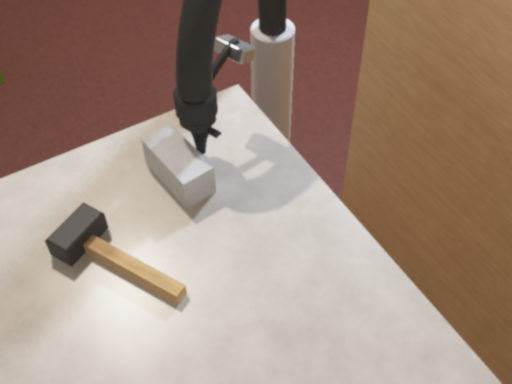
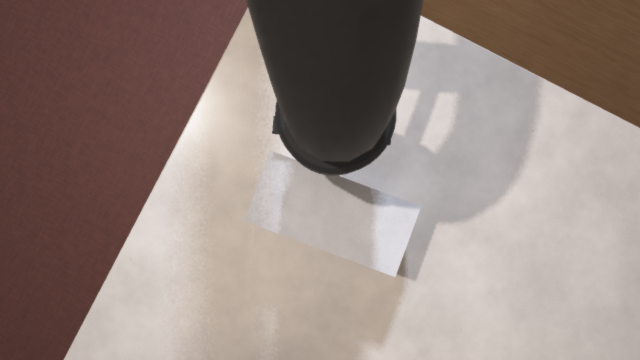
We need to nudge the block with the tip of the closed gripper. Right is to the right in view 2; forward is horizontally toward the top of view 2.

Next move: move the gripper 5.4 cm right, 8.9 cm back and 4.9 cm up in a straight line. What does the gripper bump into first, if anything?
The block
